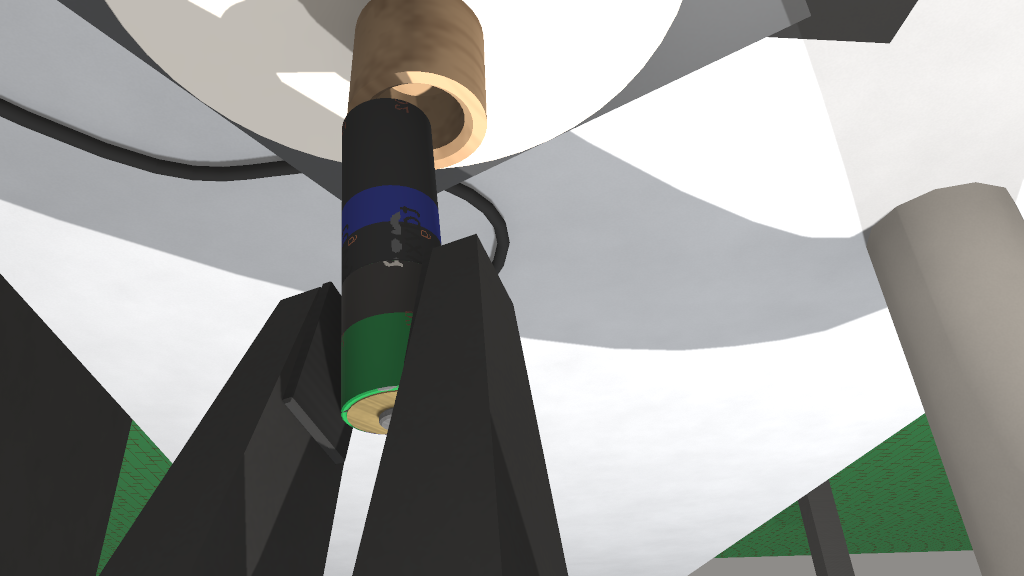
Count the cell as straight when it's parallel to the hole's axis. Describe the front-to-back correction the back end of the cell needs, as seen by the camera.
Leaning away from the camera

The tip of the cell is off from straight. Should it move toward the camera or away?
toward

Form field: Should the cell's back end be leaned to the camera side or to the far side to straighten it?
The back end should be leaned 2° to the far side.

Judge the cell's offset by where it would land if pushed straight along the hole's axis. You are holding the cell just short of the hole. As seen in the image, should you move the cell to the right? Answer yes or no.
Yes

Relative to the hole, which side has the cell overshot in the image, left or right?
Left

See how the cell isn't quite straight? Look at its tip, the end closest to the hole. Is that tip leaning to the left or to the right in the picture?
Left

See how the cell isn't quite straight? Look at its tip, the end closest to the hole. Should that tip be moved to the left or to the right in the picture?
Right
